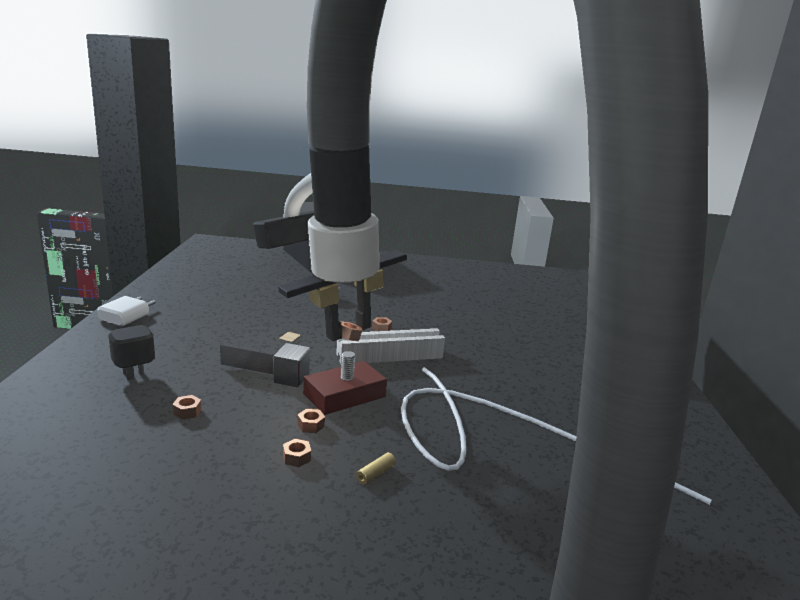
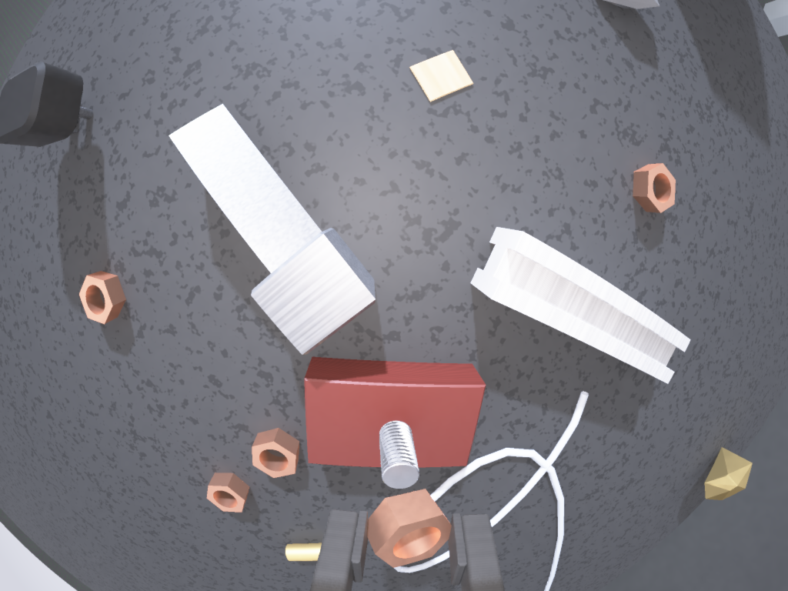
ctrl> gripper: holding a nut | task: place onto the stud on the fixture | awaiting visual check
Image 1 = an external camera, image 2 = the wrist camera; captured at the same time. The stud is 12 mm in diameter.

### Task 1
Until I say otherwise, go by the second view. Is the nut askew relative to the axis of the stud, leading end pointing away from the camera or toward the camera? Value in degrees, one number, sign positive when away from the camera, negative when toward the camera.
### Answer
-2
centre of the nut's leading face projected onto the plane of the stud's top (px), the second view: [396, 475]
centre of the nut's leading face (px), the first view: [347, 336]
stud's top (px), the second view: [400, 477]
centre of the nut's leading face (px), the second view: [401, 516]

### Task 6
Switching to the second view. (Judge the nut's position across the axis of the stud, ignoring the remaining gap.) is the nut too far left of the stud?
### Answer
yes

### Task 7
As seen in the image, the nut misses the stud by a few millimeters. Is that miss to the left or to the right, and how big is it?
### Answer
To the left, 1.1 mm

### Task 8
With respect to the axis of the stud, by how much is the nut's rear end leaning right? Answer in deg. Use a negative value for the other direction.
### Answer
17

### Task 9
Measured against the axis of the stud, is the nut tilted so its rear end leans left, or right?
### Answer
right
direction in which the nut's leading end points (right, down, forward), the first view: [-0.31, 0.93, 0.18]
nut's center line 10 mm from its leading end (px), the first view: [351, 326]

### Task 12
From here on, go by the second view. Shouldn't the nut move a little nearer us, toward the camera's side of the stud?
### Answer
No
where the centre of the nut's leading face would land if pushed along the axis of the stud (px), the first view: [346, 354]
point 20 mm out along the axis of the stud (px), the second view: [407, 526]
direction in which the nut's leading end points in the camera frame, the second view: [-0.36, -0.23, 0.90]
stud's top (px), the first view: [348, 354]
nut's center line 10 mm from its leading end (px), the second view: [417, 542]

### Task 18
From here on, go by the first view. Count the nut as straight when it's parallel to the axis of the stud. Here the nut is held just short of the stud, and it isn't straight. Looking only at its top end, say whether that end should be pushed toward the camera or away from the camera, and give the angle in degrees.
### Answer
Toward the camera, 10°

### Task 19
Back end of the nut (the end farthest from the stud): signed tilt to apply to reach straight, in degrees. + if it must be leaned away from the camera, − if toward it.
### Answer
-10°
